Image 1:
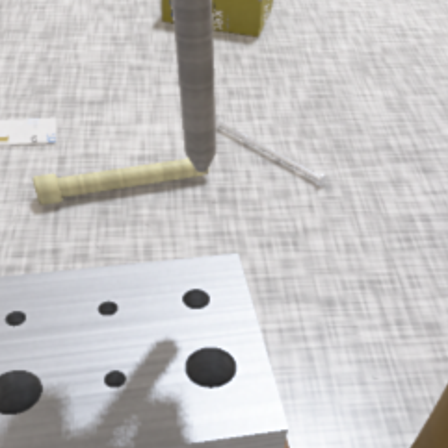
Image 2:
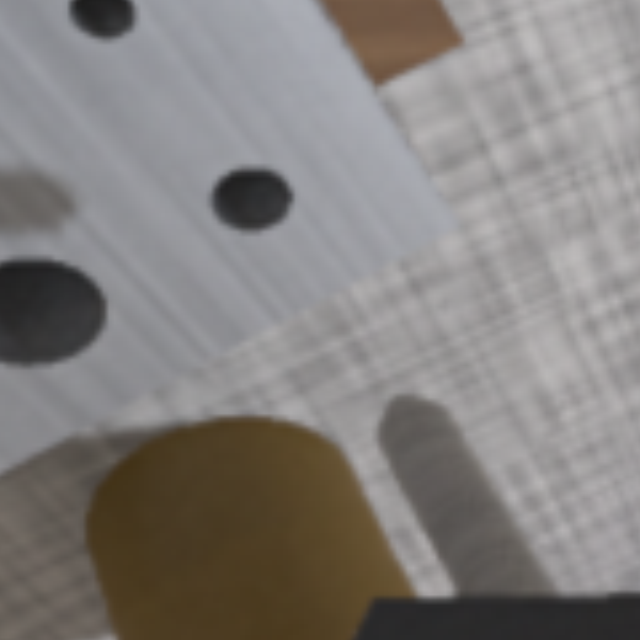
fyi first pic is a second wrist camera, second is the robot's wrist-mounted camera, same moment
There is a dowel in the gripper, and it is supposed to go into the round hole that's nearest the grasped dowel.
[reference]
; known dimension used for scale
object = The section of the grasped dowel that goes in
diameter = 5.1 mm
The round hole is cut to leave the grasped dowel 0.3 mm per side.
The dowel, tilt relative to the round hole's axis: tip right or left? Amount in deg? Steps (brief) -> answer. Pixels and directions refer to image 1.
Tip at [201, 168]
20 mm back along its center line: [193, 27]
If it were straight, that would be at [200, 29]
The difference has a component of 7.4 px left
At about 7.71 px/mm, that's 7.4 / 7.71 = 1.0 mm
Its back end leans asin(1.0 / 20) = 3° that way, so its tip points right
Answer: right, 3°

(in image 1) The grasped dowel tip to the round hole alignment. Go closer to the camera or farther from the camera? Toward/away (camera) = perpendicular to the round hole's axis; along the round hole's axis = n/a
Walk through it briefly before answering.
Image 1: tip at [201, 168], round hole at [196, 299]
Image 2: tip at [401, 406], round hole at [252, 199]
Let g be the gap along the axis, d the offset away from image 1's camera, and s the offset to the right in image 1
s ≈ 1.3 mm
In image 1 it looks 20.5 mm out along the axis: 0.7 g + 0.71 d - 0.01 s = 20.5
In image 2 it looks 2.6 mm across the axis (right is positive): 1.0 d + 0.03 s = 2.6
Solving: g = 26.7 mm, d = 2.6 mm
Answer: closer

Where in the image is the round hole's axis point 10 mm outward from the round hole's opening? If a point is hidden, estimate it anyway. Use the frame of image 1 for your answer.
[195, 260]

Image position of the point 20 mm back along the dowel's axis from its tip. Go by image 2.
[505, 588]

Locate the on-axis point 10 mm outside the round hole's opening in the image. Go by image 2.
[288, 271]

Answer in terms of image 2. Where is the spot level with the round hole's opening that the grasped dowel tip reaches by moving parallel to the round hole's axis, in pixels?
[293, 200]

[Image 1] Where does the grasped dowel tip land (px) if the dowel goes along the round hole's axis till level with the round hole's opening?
[202, 289]
